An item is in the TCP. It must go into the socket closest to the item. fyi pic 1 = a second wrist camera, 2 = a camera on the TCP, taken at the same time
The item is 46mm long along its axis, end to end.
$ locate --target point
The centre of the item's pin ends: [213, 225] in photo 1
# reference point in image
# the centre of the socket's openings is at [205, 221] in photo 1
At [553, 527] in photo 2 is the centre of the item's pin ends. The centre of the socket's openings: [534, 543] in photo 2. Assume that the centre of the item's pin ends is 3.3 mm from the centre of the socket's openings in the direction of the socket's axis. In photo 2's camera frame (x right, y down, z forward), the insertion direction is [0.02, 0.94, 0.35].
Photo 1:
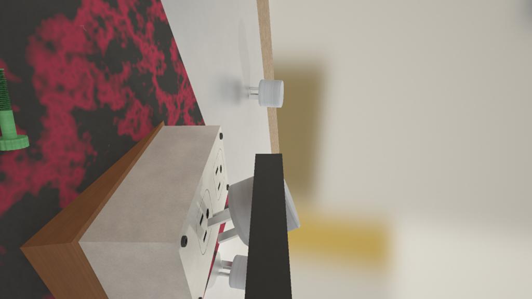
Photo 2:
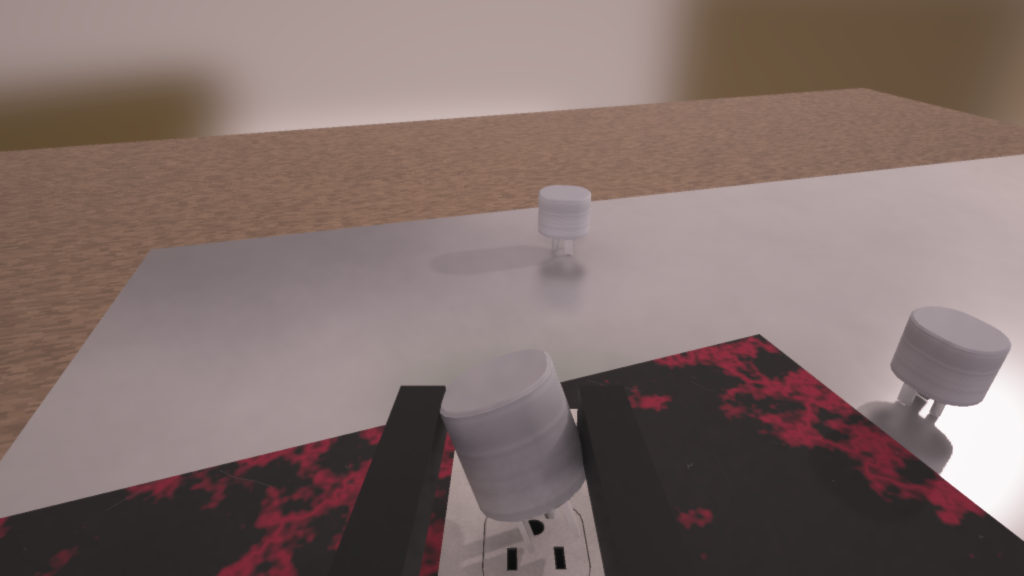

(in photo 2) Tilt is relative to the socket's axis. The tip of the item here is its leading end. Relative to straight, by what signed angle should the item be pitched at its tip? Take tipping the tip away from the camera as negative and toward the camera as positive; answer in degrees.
-9°

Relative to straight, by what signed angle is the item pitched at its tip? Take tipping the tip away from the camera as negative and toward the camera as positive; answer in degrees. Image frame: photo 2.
+9°
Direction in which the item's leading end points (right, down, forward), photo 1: [-0.92, 0.37, 0.08]
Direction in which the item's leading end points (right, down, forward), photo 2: [0.35, 0.92, 0.17]
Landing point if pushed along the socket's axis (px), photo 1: [207, 225]

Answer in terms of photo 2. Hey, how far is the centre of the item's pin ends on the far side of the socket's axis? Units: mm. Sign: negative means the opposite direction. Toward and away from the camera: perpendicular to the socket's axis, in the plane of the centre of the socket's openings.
+2.5

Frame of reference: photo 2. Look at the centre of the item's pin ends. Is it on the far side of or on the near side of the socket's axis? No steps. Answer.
Far side
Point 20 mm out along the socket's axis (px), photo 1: [241, 221]
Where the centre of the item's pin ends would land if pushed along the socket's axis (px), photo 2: [553, 537]
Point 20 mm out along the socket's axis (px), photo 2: [534, 484]
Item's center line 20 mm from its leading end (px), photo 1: [245, 212]

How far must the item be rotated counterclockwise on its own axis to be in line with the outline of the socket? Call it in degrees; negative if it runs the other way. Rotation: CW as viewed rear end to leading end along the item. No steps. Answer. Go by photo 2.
+1

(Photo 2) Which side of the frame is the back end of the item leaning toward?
Left

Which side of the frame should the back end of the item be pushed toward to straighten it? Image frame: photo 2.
Right
